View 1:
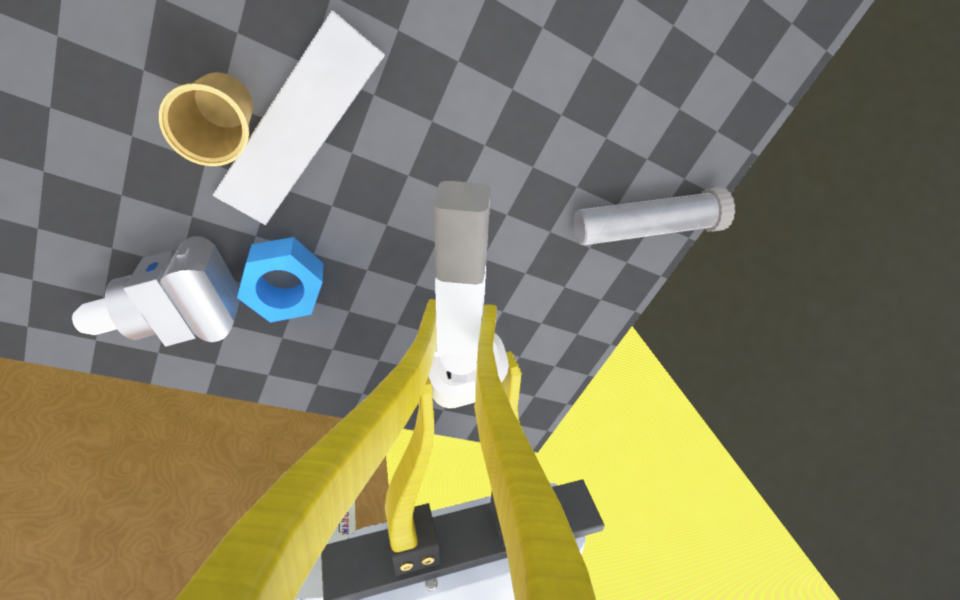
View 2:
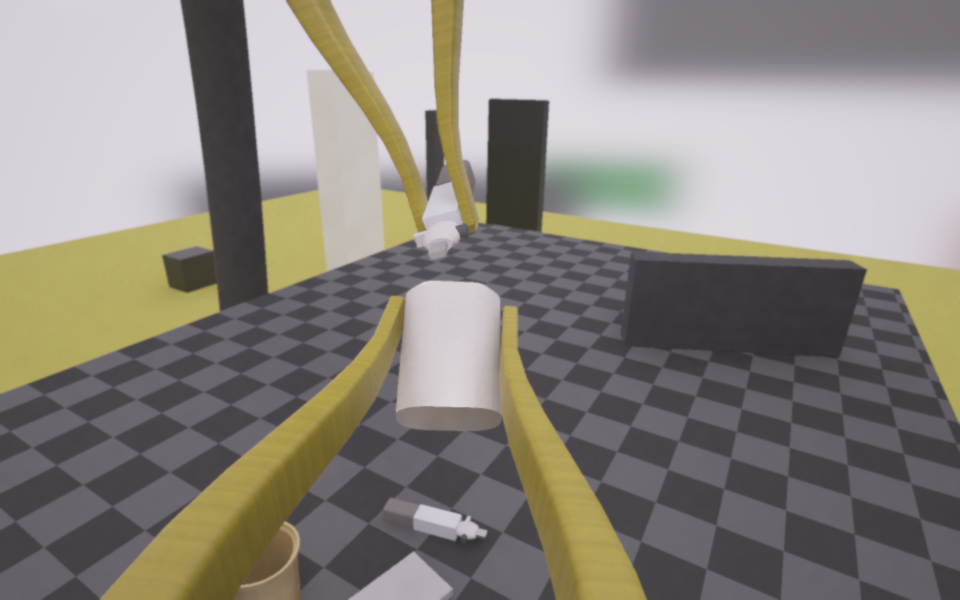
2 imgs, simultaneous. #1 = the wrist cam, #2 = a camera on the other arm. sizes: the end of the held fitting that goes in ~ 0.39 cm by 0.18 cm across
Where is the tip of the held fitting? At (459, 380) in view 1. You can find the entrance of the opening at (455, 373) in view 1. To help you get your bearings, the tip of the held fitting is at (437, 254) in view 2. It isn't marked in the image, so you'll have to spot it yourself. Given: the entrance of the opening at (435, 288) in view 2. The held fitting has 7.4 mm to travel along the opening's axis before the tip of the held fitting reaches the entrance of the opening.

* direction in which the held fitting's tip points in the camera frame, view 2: [-0.06, 0.54, -0.84]
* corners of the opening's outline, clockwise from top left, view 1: (445, 371), (462, 367), (464, 375), (447, 379)
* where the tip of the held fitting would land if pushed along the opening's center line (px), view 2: (435, 281)
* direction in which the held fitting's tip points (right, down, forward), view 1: [-0.04, 0.71, 0.71]
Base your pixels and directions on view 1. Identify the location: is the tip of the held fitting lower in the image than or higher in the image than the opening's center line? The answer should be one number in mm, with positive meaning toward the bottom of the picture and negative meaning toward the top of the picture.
3
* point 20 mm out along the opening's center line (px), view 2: (438, 220)
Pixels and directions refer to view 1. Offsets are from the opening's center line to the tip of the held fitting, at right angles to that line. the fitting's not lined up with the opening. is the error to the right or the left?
to the right
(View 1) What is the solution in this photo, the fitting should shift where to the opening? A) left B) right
A
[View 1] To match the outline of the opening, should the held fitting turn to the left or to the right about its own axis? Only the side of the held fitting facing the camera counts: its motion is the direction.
right
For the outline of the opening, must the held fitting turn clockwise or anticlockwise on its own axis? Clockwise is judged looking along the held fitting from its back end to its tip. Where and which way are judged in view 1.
anticlockwise
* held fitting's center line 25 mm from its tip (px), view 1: (460, 310)
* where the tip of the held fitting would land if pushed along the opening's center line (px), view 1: (458, 384)
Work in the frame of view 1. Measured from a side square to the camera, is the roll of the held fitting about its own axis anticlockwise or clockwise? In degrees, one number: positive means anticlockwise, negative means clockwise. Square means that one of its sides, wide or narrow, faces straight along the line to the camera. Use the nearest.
-6
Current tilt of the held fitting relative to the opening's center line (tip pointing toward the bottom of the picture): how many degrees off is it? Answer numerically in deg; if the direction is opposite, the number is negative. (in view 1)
27
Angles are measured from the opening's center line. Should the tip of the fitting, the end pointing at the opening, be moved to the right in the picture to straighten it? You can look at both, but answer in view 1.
No
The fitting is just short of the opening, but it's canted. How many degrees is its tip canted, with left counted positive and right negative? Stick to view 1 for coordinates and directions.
-2°
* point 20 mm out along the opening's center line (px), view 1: (458, 358)
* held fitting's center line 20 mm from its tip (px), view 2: (446, 219)
